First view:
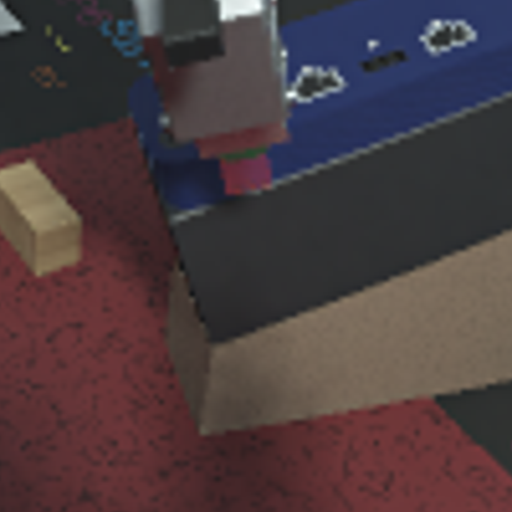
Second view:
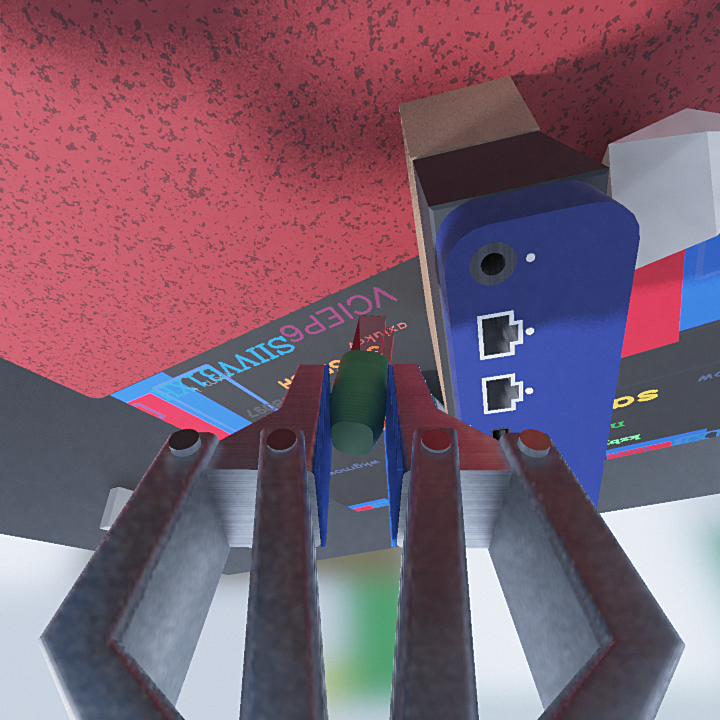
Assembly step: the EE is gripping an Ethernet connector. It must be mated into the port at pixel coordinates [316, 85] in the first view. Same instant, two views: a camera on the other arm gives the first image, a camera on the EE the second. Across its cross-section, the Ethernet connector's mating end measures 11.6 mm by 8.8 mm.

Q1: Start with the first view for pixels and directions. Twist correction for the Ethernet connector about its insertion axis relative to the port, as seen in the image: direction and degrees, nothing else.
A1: counterclockwise 13°

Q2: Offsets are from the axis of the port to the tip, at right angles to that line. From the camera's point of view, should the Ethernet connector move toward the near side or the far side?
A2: Toward the far side.

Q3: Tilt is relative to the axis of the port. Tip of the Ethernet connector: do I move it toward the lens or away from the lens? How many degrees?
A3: Toward the lens, 7°

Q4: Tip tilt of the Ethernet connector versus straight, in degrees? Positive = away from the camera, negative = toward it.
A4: +7°

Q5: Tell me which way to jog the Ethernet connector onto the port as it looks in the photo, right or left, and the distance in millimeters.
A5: Right, 23.7 millimeters

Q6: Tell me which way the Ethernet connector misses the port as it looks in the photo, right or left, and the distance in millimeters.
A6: Left, 23.7 millimeters

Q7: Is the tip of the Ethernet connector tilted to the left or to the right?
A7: The tip is tilted to the left.

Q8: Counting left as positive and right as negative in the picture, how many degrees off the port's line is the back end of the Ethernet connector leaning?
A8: -4°
